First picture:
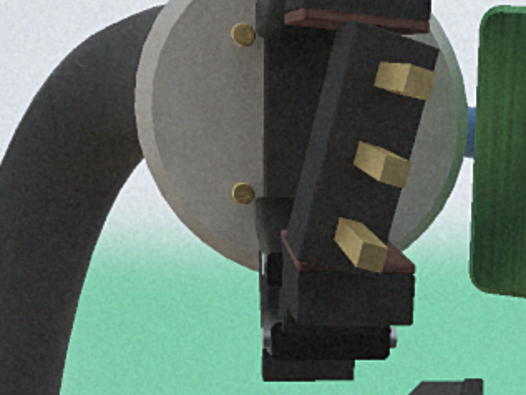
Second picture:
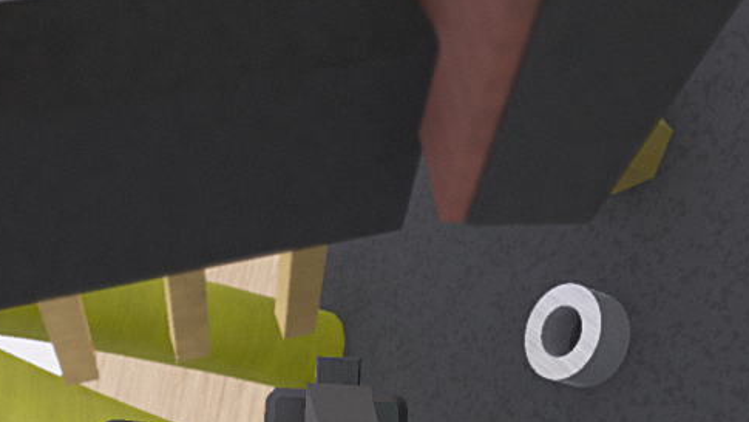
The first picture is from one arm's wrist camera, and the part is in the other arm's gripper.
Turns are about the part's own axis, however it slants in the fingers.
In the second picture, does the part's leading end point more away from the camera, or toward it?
away
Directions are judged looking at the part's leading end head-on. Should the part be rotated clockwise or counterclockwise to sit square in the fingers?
counterclockwise
